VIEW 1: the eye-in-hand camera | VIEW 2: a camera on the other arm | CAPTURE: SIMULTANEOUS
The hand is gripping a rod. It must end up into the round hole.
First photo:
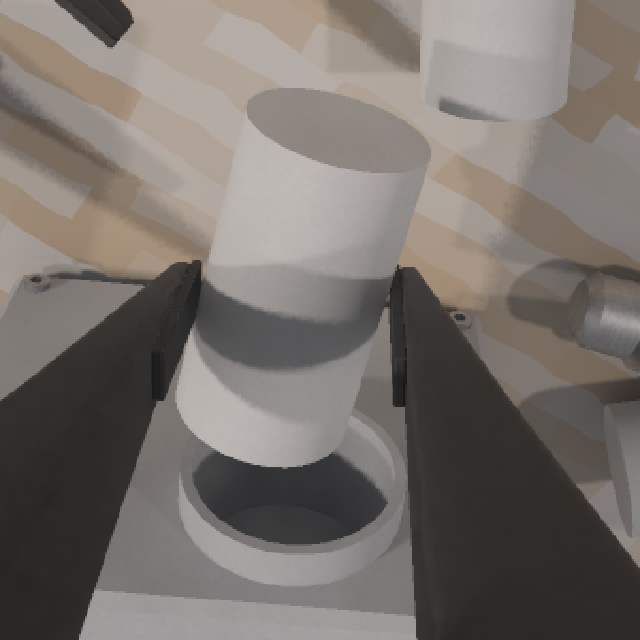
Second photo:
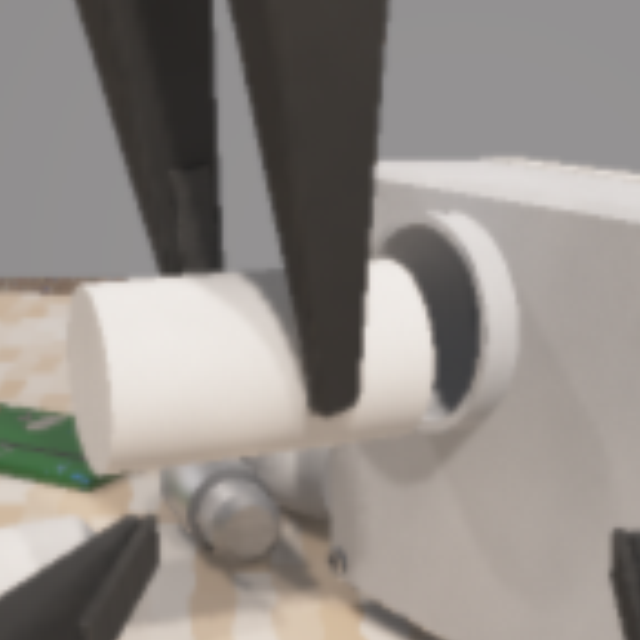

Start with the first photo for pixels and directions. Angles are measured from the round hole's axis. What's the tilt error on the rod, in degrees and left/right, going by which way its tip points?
9° left
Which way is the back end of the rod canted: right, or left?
It's canted right.
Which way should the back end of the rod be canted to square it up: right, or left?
It should be canted left.
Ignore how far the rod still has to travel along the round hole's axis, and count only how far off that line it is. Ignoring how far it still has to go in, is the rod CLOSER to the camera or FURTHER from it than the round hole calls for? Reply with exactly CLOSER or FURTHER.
FURTHER
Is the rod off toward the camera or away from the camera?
away from the camera
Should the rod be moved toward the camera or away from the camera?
toward the camera
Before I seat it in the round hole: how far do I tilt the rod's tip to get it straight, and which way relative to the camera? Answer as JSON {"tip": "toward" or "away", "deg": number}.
{"tip": "away", "deg": 2}
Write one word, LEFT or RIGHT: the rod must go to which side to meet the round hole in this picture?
RIGHT
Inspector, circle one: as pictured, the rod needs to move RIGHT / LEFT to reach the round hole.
Right
